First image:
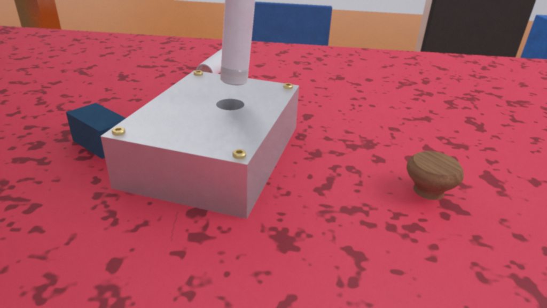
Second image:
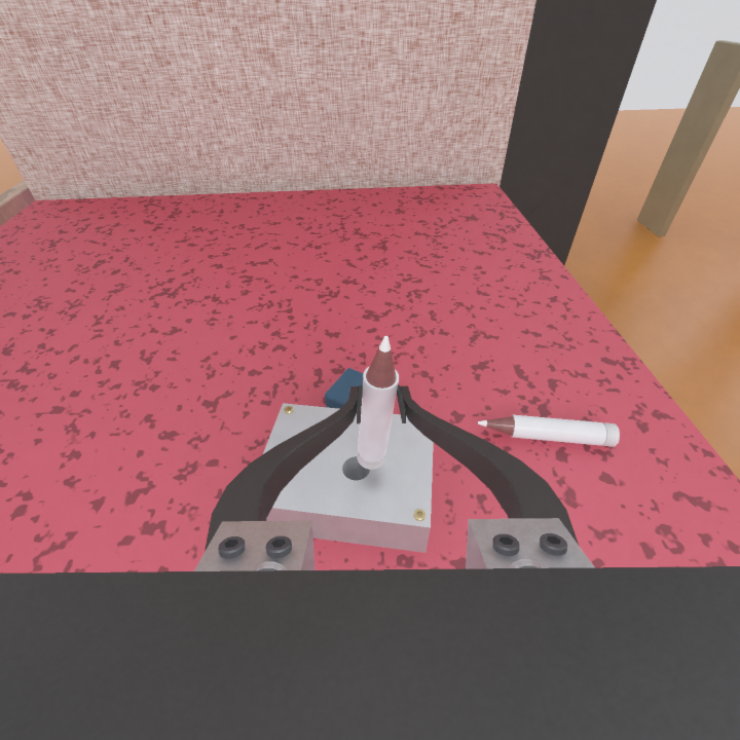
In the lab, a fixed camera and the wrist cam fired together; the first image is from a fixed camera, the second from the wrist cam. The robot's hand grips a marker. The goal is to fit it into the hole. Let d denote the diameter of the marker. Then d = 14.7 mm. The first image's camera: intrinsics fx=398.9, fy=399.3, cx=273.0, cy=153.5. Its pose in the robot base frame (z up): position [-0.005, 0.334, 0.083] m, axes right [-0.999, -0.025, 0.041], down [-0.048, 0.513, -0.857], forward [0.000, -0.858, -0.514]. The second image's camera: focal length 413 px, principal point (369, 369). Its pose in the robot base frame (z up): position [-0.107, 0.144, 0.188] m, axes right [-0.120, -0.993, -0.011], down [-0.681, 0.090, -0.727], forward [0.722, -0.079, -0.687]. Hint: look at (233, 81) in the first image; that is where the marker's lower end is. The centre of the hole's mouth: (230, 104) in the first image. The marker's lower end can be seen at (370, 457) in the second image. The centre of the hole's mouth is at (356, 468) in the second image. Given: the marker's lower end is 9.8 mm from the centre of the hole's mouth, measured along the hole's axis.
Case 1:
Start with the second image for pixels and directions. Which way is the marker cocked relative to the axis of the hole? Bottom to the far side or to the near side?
Far side

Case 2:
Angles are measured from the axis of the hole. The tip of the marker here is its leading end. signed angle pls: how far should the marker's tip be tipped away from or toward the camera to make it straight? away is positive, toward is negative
-4°

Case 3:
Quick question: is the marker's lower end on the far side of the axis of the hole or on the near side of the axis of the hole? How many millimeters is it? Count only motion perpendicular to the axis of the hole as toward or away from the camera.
0 mm

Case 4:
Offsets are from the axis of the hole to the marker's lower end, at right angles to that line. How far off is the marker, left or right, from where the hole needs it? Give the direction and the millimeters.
8 mm right

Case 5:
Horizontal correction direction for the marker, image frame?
left
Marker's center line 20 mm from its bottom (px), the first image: (236, 44)
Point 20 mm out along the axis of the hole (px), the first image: (229, 68)
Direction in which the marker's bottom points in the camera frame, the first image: [-0.12, 0.88, 0.45]
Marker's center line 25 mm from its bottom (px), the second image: (374, 430)
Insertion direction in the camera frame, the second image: [0.01, 0.73, 0.69]
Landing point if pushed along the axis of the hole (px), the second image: (371, 468)
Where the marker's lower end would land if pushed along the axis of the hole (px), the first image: (233, 98)
